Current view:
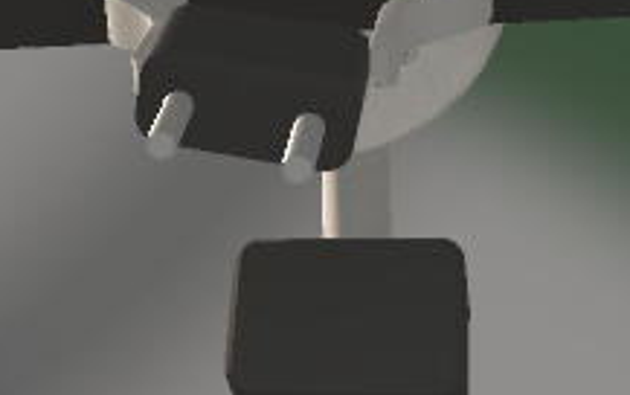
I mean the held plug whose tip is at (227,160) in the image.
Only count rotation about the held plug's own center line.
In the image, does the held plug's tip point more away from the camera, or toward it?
Toward
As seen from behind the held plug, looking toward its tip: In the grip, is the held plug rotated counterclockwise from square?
Yes
